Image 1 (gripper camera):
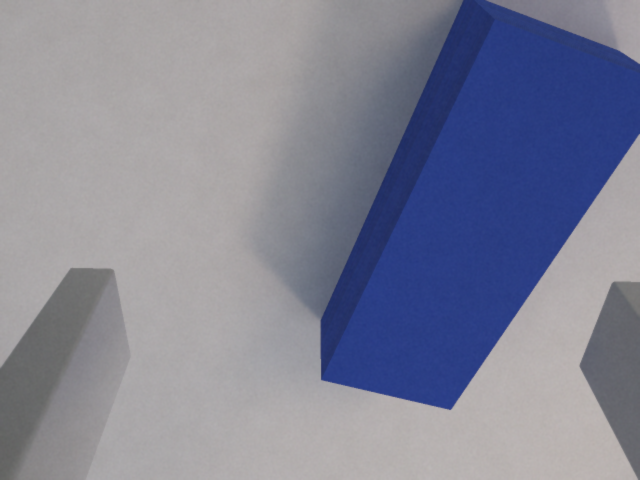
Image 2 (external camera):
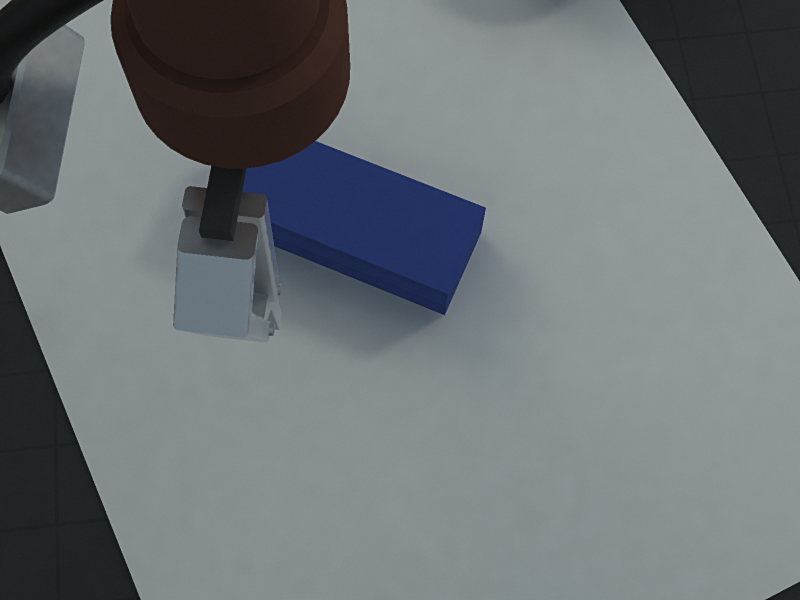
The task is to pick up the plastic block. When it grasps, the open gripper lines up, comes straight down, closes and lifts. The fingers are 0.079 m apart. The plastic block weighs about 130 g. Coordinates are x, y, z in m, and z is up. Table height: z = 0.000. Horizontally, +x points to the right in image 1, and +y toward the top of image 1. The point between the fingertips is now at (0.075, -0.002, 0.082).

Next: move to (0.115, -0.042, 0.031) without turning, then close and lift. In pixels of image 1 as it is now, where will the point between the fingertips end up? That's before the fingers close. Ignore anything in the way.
(487, 307)

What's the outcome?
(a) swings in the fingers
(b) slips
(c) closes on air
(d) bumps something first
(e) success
c
